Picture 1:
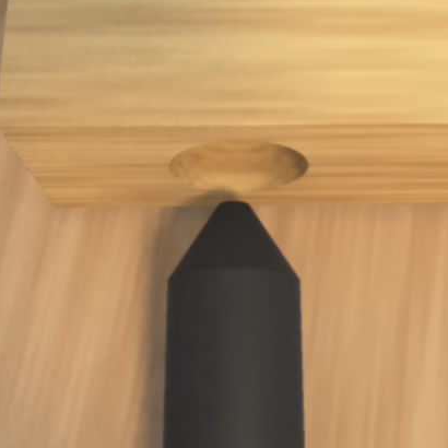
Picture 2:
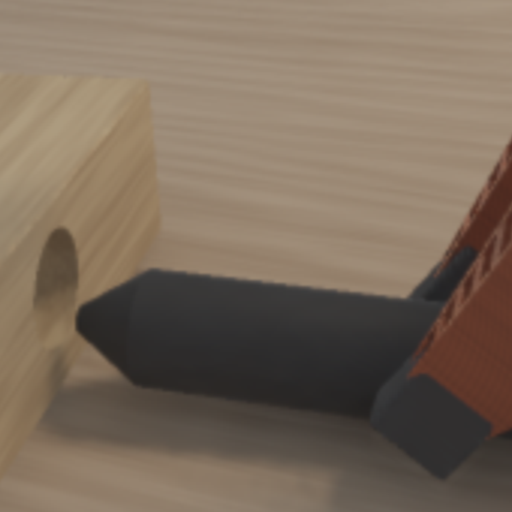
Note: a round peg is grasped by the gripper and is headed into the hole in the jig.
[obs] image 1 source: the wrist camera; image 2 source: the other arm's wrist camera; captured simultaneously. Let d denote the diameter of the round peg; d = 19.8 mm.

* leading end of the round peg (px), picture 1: (233, 205)
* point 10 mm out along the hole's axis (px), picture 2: (111, 292)
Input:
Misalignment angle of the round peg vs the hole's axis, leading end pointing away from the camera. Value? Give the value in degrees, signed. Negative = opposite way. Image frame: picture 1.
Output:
-2.5
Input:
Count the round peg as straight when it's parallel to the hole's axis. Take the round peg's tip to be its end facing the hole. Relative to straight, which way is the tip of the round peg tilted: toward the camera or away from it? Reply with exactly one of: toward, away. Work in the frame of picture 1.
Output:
toward
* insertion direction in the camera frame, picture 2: [-0.96, -0.01, 0.27]
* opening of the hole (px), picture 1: (238, 168)
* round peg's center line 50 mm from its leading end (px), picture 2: (367, 356)
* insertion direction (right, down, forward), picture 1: [-0.01, -0.94, 0.35]
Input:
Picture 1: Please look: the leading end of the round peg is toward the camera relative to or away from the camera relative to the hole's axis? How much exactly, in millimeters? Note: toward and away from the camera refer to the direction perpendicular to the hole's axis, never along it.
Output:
away, 5.2 mm
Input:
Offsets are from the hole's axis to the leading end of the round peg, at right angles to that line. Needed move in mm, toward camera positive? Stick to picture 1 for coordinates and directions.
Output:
5.2 mm
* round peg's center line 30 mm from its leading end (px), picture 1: (233, 408)
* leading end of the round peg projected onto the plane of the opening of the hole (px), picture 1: (233, 180)
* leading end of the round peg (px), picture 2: (79, 318)
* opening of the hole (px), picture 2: (56, 287)
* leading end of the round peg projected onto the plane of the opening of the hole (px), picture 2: (58, 316)
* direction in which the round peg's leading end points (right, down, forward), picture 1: [0.00, -0.95, 0.30]
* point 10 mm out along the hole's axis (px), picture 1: (239, 232)
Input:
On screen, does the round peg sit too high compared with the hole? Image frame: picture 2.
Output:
No
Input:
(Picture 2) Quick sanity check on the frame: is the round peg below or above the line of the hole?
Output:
Below
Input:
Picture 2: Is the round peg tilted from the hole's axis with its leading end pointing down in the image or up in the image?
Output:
up
